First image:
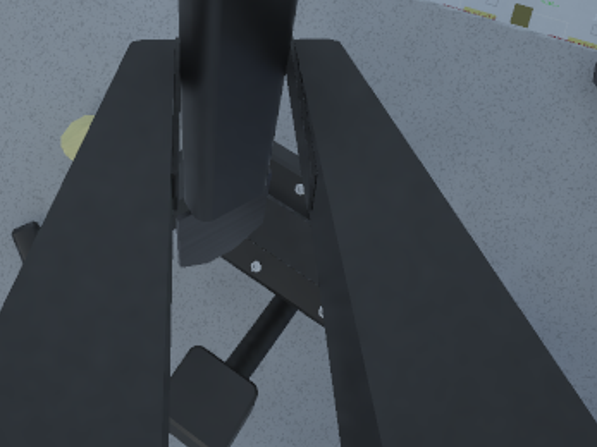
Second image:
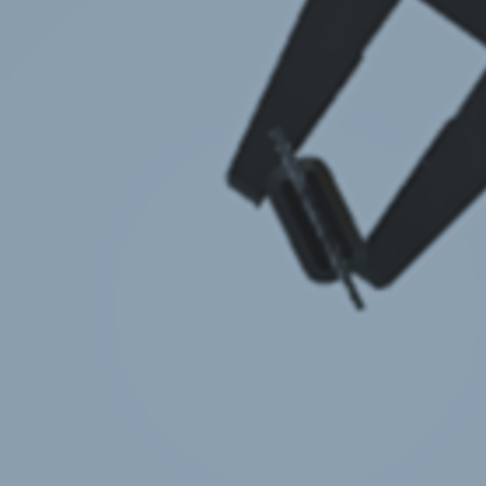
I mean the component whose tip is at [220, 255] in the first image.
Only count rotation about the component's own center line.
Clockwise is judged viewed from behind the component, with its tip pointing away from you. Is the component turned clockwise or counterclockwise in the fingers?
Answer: counterclockwise
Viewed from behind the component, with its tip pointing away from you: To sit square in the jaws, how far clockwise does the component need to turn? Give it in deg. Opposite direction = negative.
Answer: 29
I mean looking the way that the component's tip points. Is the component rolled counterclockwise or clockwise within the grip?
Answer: counterclockwise
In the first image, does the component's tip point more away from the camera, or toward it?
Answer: away
